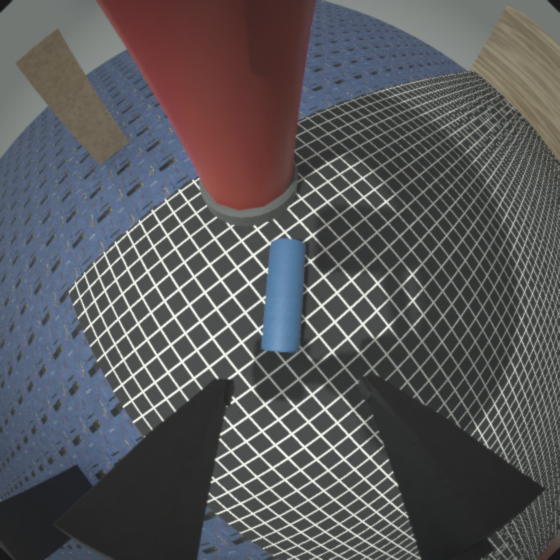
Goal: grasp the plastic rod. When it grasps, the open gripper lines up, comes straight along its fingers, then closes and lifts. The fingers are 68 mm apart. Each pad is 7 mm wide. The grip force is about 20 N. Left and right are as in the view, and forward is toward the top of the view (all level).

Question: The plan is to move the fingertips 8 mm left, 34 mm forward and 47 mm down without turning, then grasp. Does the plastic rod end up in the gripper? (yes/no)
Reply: yes

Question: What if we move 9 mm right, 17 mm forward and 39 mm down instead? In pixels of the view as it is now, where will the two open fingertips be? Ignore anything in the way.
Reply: [257, 348] and [353, 346]

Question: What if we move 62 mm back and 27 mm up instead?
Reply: [230, 504] and [366, 498]

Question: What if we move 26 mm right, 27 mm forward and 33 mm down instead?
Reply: [281, 335] and [377, 332]

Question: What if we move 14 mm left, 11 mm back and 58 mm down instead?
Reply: [229, 381] and [317, 381]

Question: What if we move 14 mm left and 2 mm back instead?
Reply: [210, 385] and [334, 386]

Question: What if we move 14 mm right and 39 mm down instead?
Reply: [263, 373] and [358, 369]

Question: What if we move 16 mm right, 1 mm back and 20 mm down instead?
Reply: [265, 379] and [371, 374]
